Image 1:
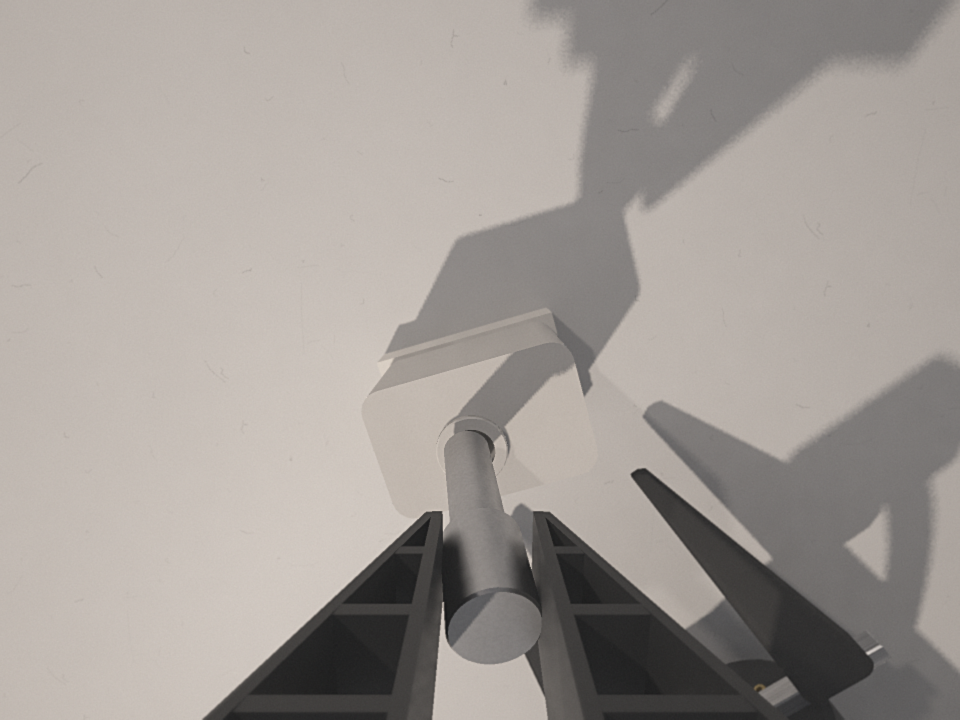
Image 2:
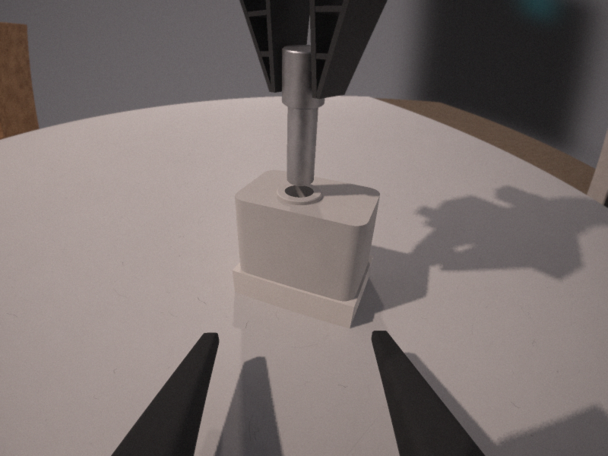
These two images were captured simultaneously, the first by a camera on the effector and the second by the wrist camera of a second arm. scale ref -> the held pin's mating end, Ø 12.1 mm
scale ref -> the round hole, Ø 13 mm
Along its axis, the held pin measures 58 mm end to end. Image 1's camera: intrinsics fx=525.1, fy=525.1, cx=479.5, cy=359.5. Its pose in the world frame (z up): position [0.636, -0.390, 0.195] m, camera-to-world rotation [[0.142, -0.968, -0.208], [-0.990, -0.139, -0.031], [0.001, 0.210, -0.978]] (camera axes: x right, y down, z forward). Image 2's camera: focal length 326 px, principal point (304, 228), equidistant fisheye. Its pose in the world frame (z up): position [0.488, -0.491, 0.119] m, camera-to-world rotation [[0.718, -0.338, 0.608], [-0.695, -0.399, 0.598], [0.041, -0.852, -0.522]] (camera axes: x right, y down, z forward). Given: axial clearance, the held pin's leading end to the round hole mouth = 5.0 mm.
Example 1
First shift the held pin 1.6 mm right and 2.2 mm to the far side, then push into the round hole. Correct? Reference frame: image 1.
No. Tilt the held pin's tail end 7 deg left and 8 deg to the near side, pivoting on its tip. Then make that move, and slide it straight in.
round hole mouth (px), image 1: (472, 451)
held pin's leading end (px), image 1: (466, 451)
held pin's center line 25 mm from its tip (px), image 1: (475, 507)
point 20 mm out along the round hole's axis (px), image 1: (470, 483)
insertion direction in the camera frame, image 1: [0.00, -0.21, 0.98]
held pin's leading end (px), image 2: (300, 178)
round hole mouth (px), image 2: (299, 191)
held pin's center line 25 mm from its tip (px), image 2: (302, 127)
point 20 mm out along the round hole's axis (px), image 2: (300, 148)
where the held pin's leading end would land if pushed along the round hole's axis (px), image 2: (299, 188)
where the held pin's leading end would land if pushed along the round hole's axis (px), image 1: (466, 444)
